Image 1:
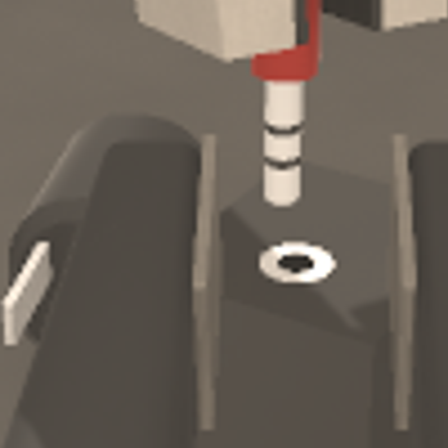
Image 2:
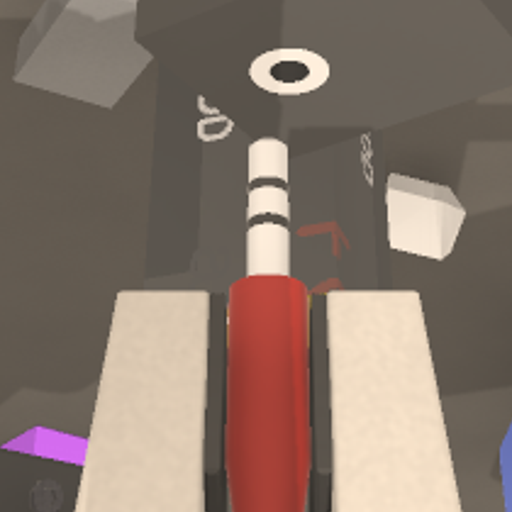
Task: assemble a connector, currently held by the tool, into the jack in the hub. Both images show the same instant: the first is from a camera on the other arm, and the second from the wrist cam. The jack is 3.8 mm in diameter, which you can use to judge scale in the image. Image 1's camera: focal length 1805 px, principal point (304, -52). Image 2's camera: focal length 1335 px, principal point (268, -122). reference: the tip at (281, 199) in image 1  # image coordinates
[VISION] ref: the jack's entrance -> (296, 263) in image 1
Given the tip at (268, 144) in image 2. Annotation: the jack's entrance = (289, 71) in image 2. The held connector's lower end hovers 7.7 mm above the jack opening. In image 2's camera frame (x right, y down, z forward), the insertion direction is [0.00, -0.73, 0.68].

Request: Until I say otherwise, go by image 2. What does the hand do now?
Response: Move the connector 2 mm right. Then guide it straight in.
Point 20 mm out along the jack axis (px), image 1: (301, 80)
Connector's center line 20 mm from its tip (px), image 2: (268, 362)
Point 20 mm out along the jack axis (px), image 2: (292, 270)
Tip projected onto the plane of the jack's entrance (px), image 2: (268, 73)
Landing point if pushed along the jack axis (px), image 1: (280, 269)
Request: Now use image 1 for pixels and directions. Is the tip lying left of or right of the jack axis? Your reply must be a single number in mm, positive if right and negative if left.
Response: -2
